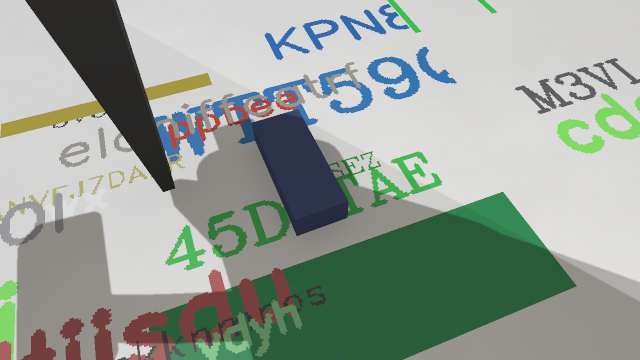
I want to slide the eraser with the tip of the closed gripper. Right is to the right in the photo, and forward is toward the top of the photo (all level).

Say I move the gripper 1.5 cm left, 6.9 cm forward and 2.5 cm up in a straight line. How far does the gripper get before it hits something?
All the way
